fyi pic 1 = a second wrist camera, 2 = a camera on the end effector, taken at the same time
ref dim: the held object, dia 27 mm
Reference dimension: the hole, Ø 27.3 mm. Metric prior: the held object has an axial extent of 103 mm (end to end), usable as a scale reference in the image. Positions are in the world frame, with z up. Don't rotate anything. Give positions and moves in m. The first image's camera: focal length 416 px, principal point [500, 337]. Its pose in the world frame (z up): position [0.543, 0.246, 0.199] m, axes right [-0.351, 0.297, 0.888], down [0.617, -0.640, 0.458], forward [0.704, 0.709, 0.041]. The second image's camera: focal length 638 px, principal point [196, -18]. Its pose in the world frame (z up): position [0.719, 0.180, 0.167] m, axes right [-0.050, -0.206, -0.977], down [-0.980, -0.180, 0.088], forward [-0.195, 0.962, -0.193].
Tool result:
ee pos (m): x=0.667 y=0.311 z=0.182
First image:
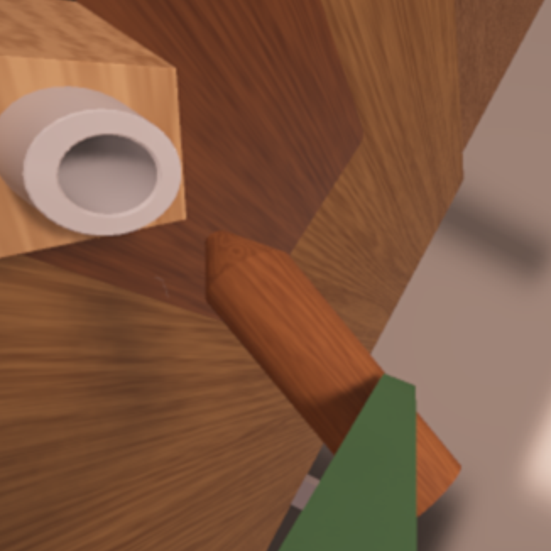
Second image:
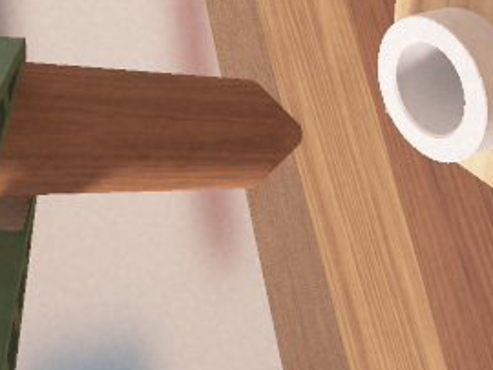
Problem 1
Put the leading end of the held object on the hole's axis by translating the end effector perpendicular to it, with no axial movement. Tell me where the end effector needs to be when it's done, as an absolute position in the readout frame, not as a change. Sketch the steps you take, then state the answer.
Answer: Now at x=0.667 y=0.311 z=0.182
Move by x=0.004 y=-0.002 z=0.000
x: 0.667 + 0.004 = 0.671
y: 0.311 - 0.002 = 0.309
z: 0.182 + 0.000 = 0.182
Answer: x=0.671 y=0.309 z=0.182
